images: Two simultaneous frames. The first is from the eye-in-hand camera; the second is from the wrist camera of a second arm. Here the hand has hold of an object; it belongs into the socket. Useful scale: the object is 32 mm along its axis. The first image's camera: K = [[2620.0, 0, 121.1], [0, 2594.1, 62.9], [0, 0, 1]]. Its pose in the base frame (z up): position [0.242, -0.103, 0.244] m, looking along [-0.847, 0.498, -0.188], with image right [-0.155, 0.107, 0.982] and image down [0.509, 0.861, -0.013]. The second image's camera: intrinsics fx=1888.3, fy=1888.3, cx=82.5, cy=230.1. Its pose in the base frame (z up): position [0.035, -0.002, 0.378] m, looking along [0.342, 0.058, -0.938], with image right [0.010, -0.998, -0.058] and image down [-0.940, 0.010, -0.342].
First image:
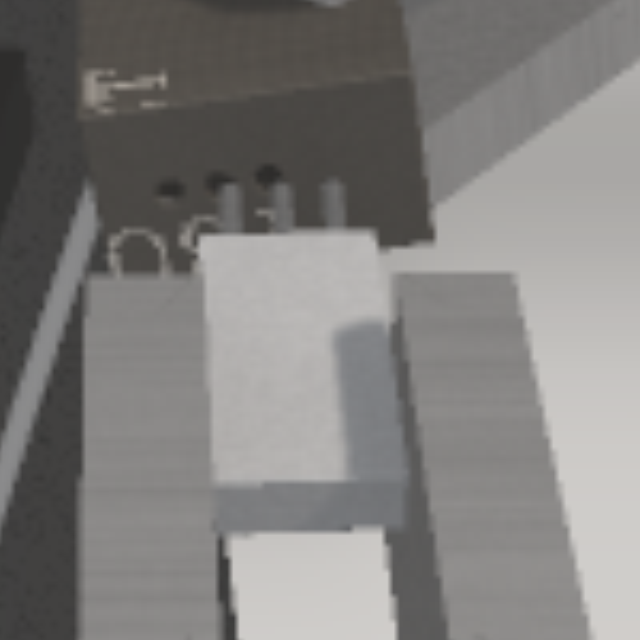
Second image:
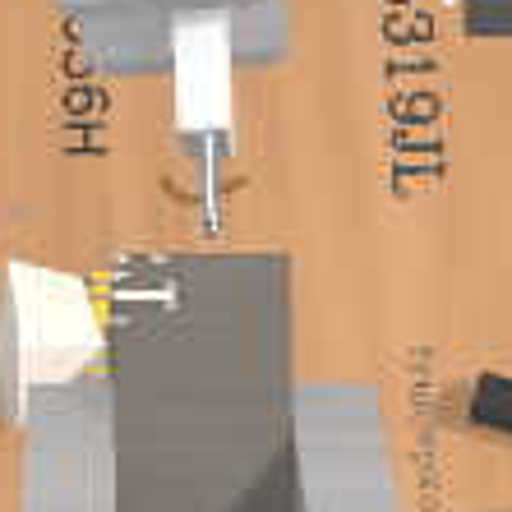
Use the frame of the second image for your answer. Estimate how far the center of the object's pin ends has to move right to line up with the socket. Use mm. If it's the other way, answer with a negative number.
-1.7

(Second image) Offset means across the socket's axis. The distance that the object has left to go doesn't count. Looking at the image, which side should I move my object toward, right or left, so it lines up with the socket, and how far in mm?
Left, 1.7 mm

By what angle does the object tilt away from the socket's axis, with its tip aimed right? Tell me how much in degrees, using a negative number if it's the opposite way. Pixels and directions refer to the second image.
+2

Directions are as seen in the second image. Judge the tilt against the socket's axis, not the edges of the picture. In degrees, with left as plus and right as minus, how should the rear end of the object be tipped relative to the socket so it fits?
-2°

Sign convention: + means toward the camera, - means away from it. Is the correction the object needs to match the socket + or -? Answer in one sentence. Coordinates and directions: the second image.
The correction is -.

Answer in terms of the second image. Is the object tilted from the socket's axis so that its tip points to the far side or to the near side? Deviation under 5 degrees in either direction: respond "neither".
neither

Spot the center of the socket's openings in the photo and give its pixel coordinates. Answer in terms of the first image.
[219, 186]

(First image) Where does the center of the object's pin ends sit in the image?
[280, 190]

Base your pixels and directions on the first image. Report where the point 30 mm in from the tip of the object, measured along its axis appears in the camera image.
[306, 478]

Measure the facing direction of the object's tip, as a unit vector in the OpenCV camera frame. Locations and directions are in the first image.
[0.00, -0.53, 0.85]

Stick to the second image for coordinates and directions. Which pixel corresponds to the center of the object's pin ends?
[211, 231]

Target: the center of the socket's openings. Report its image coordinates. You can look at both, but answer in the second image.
[193, 281]

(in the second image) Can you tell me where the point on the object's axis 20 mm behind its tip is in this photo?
[201, 15]

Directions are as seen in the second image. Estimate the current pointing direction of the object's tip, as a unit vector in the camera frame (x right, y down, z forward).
[0.04, 0.98, -0.20]

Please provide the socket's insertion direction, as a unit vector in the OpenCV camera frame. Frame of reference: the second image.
[0.00, 0.98, -0.19]

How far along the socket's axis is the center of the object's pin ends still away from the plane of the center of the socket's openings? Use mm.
3.8 mm

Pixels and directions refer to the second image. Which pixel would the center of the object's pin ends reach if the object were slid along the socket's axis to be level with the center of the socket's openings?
[212, 273]

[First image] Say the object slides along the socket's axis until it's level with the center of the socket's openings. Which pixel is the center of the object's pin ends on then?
[277, 161]
